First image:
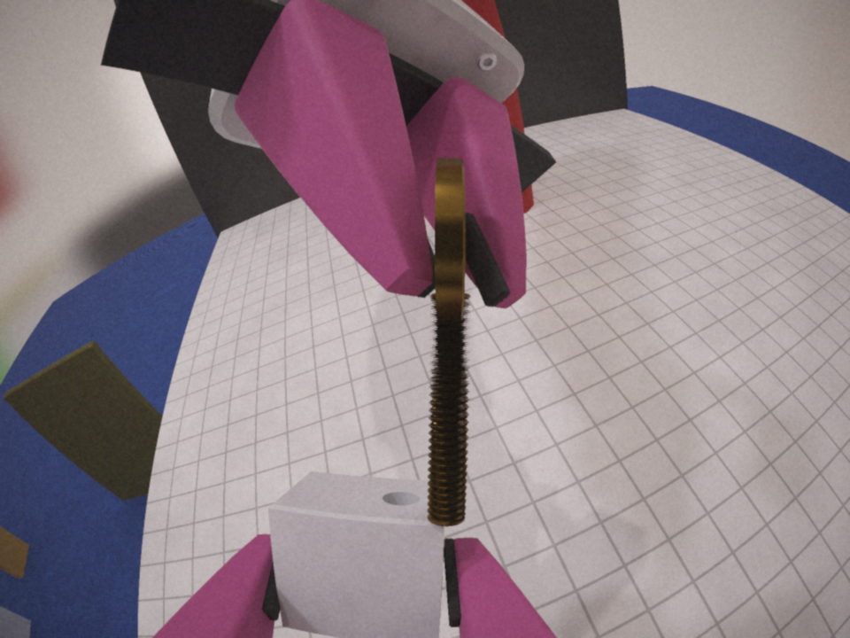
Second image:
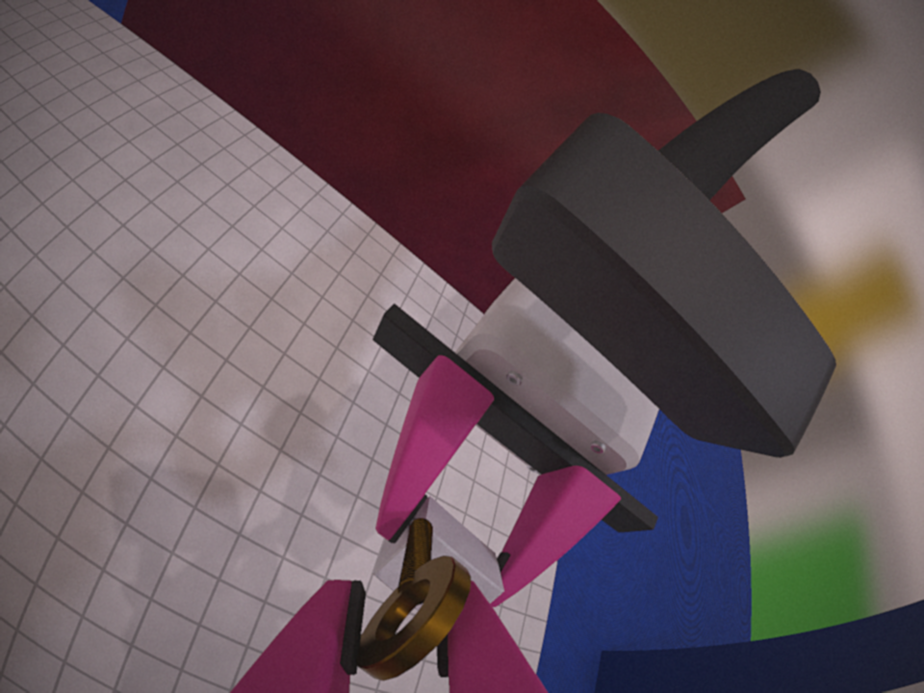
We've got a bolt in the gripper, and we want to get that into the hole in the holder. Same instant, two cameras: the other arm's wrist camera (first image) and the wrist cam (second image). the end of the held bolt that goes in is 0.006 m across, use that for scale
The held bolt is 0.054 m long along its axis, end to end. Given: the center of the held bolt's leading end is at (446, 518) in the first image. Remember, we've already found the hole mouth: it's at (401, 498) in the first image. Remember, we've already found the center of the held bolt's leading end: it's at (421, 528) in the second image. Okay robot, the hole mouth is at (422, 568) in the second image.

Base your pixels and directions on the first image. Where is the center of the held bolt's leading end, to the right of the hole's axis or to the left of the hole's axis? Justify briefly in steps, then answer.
Tip at (446, 518), hole at (401, 498)
Gap along the axis ≈ 0.2 mm
Pushed straight in, it lands at (446, 520)
Its miss has a component of 45.6 px right
Scale that way ≈ 6.13 px/mm
Offset = 45.6 / 6.13 = 7.4 mm
Answer: right
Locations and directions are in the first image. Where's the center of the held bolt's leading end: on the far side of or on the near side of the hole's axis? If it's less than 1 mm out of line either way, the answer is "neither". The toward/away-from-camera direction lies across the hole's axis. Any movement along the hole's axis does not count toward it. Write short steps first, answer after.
The first image: tip at (446, 518), hole at (401, 498)
The second image: tip at (421, 528), hole at (422, 568)
Let g be the gap along the axis, d the offset away from the first image's camera, and s the offset to the right in the first image
s ≈ 7.4 mm
In the first image it looks -3.2 mm out along the axis: 0.93 g + 0.37 d - 0.02 s = -3.2
In the second image it looks -10.1 mm out along the axis: 0.45 g + 0.76 d - 0.47 s = -10.1
Solving: g = 0.2 mm, d = -8.9 mm
Answer: near side
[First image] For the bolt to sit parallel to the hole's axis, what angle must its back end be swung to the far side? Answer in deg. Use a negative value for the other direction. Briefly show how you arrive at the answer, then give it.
Tip at (446, 518)
50 mm back along its center line: (450, 189)
If it were straight, that would be at (453, 192)
The difference has a component of 2.7 px to the near side
At about 2.46 px/mm, that's 2.7 / 2.46 = 1.1 mm
Its back end leans asin(1.1 / 50) = 1° that way, so its tip points to the far side
Answer: 1
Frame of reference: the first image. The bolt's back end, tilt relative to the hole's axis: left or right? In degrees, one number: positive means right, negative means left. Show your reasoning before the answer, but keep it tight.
Tip at (446, 518)
50 mm back along its center line: (450, 189)
If it were straight, that would be at (453, 192)
The difference has a component of 3.6 px left
At about 6.58 px/mm, that's 3.6 / 6.58 = 0.5 mm
Its back end leans asin(0.5 / 50) = 1° that way, so its tip points right
Answer: -1
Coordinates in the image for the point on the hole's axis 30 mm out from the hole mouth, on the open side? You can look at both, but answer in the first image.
(404, 326)
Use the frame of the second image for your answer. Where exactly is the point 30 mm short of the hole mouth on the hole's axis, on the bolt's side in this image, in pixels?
(413, 632)
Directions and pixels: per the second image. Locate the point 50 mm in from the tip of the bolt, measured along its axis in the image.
(407, 643)
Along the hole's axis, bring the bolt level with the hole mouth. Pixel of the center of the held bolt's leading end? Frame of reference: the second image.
(421, 527)
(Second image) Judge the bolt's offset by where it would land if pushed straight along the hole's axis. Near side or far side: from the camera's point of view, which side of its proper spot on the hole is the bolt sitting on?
Near side
